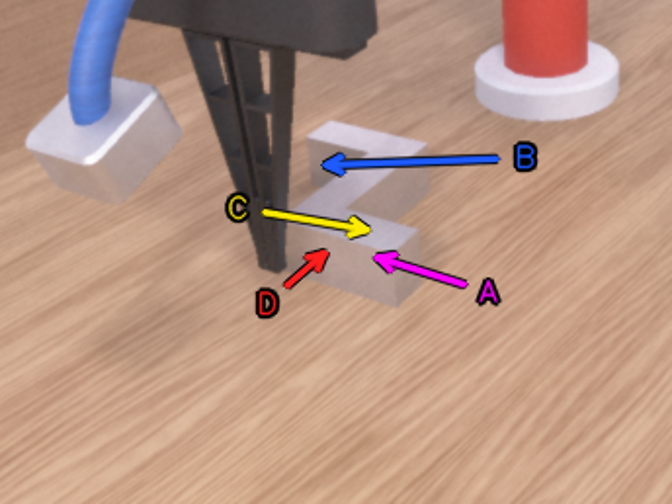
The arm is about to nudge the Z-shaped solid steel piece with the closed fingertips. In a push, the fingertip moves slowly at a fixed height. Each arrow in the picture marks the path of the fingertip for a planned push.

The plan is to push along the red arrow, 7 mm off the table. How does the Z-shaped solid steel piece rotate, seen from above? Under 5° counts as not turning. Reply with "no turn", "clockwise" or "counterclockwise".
no turn
